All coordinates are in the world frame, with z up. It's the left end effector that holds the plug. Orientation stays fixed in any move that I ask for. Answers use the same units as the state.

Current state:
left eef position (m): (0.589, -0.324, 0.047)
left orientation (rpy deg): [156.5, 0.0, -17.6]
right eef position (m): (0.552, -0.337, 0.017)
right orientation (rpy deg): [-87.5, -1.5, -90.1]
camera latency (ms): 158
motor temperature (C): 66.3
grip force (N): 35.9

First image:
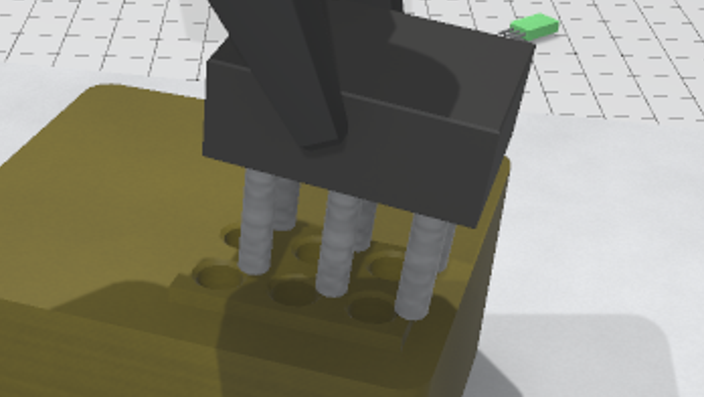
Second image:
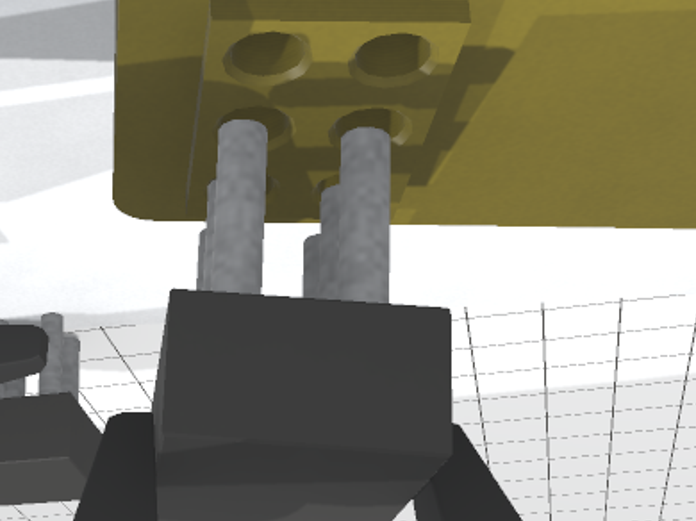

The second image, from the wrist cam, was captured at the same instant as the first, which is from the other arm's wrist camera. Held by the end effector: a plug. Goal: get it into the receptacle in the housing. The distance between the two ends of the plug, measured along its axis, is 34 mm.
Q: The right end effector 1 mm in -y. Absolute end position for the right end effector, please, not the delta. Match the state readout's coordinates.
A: (0.552, -0.338, 0.017)
